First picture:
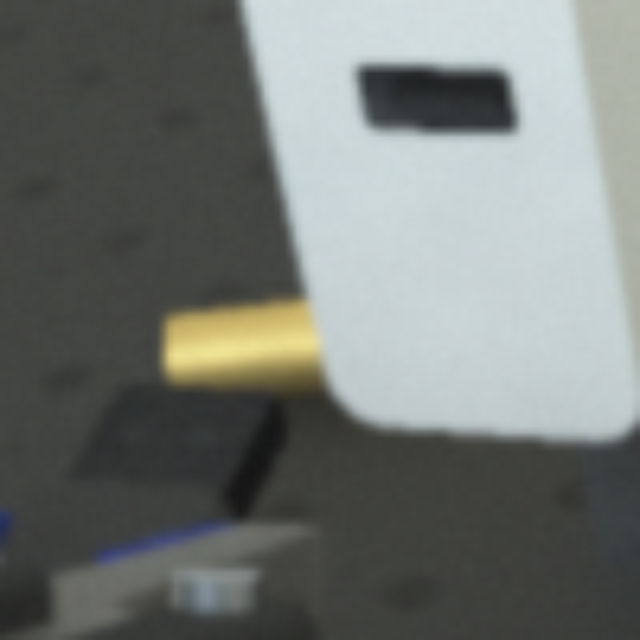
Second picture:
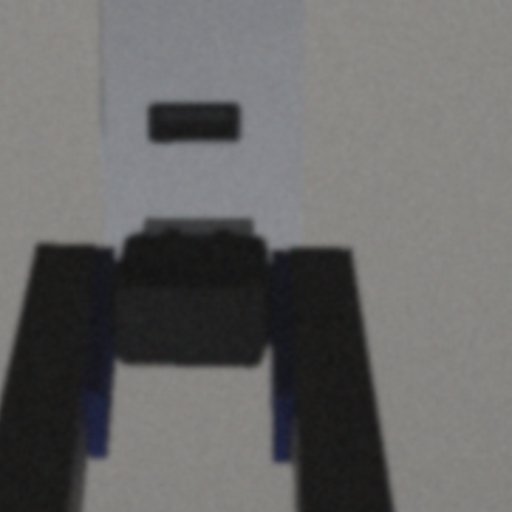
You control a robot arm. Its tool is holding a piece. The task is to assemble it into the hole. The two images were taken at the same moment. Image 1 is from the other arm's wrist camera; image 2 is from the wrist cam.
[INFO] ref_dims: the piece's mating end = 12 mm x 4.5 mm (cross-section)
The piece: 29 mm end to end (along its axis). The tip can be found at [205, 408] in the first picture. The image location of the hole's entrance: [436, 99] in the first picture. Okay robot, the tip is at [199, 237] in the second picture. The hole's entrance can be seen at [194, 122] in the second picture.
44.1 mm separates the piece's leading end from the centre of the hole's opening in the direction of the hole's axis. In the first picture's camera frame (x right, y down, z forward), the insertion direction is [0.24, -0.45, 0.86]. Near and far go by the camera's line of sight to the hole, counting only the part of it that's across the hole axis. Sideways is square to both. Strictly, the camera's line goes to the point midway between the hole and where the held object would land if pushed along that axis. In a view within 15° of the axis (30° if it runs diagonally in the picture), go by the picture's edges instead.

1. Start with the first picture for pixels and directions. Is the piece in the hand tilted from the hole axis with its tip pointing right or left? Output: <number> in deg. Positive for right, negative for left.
-7
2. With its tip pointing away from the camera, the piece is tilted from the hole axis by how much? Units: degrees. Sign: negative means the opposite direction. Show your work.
If it were straight, the piece would be seen about 44° from end-on
It's seen about 46° from end-on
Its rear end leans 46 - 44 = 2° away from the camera, so its tip points towards the camera
Answer: -2
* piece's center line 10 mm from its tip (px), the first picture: [153, 503]
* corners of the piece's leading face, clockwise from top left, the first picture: [119, 380], [275, 385], [292, 436], [136, 431]
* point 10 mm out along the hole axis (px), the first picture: [387, 160]
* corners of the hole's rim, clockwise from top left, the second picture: [150, 106], [237, 106], [237, 139], [150, 139]
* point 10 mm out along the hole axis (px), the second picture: [196, 144]
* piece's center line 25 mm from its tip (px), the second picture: [191, 312]
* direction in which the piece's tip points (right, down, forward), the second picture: [0.06, -0.04, 1.00]
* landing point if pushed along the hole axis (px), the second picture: [189, 119]
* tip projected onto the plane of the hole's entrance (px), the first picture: [445, 106]
